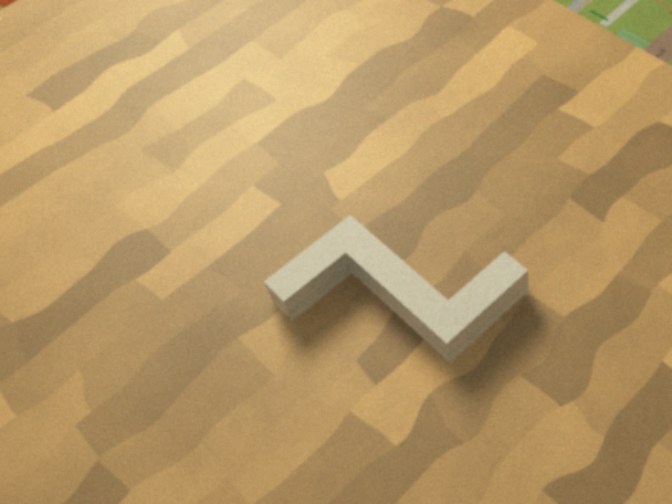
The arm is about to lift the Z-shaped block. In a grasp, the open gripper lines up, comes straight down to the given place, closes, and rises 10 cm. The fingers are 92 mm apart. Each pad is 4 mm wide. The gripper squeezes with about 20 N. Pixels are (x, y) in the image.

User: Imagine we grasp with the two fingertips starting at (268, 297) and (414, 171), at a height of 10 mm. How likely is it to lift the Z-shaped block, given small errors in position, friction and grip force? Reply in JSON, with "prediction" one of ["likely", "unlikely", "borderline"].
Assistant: {"prediction": "unlikely"}
